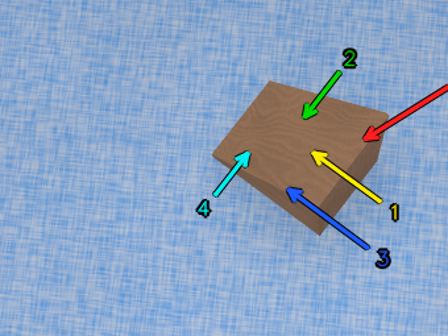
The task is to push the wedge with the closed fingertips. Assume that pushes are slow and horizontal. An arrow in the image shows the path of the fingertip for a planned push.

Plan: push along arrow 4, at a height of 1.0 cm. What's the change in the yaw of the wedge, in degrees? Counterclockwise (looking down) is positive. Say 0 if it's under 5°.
-21

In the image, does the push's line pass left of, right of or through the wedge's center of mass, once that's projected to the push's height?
Left of it

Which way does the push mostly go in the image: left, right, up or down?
up

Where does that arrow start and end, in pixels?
From [215, 194] to [247, 153]
